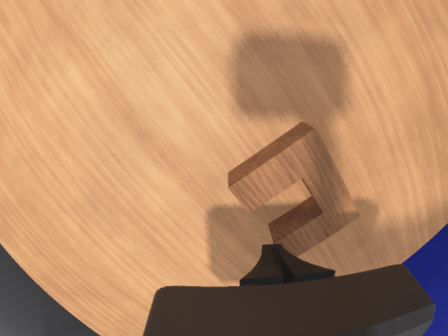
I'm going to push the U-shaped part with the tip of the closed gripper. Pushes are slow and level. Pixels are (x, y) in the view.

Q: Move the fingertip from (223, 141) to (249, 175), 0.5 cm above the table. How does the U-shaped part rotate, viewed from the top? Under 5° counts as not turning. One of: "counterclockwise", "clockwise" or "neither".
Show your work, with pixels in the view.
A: In the view, it goes mostly down.
The center of mass is at (301, 192). Projected to the push's height, it's at (298, 187).
The push's line passes left of the center of mass.
Pushing down, left of the center of mass, turns it counterclockwise.
Answer: counterclockwise
